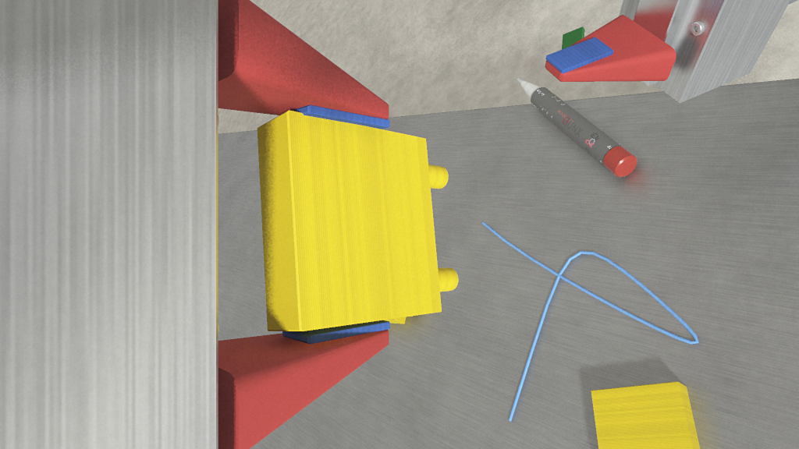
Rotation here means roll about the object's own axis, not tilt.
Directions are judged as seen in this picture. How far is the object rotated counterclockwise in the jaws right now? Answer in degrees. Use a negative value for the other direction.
8
